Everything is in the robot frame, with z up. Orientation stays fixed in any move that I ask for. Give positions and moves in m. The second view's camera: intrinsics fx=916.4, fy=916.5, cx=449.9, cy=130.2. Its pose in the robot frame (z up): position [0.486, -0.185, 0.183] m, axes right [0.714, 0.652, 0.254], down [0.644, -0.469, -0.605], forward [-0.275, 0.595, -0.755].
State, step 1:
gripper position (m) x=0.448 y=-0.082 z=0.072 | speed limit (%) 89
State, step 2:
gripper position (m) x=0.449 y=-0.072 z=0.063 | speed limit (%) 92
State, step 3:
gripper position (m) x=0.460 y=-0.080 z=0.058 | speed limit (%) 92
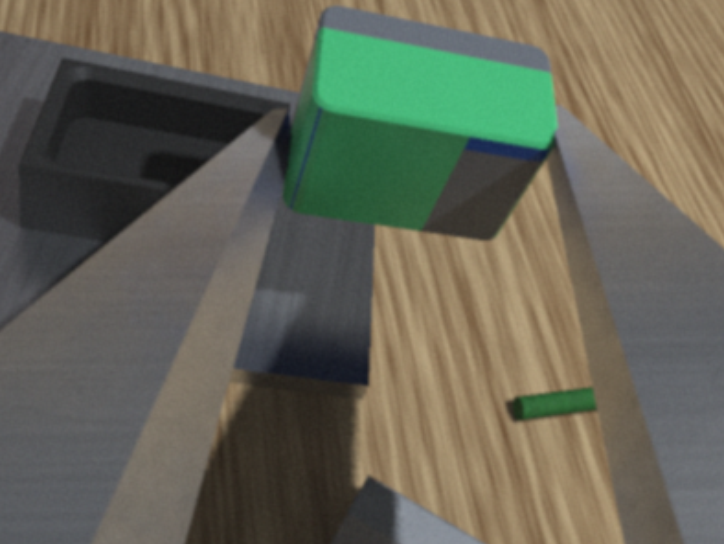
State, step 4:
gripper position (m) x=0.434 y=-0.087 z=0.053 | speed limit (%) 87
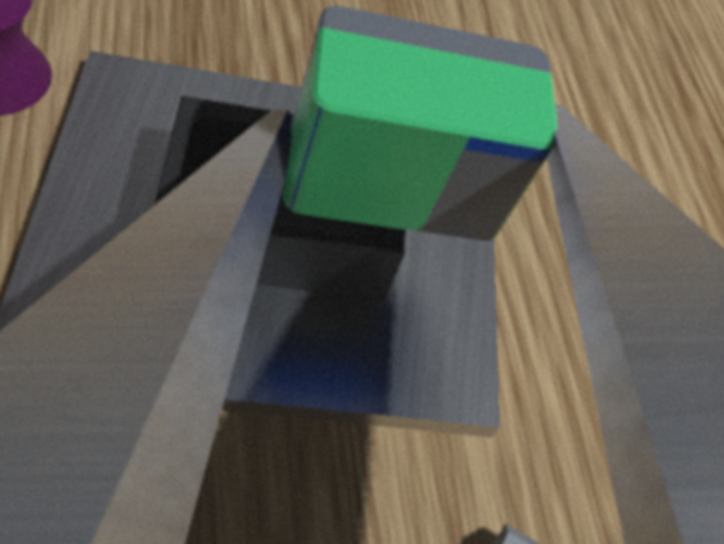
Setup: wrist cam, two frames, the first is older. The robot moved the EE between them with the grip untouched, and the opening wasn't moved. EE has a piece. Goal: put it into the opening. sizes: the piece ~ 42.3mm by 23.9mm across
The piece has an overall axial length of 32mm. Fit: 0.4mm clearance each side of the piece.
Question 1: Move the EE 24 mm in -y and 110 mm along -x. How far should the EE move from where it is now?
x=-0.110 y=-0.024 z=0.000
